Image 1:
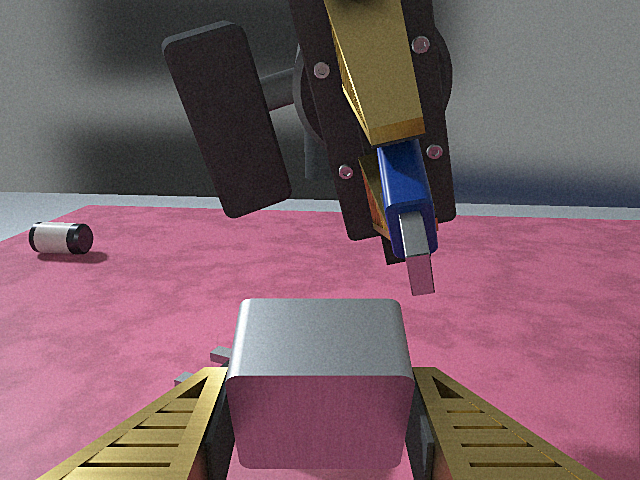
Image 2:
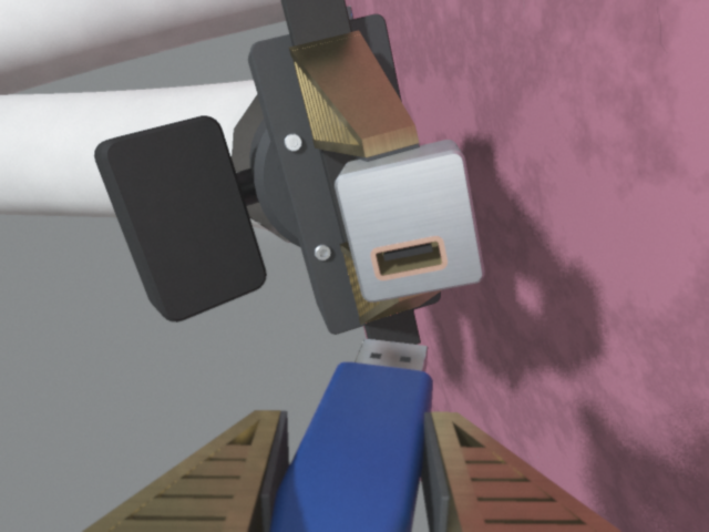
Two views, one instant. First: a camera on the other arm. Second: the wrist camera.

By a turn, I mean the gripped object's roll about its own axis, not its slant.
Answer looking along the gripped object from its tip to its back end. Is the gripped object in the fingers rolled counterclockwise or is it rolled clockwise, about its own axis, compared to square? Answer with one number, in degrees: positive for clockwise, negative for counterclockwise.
0.4
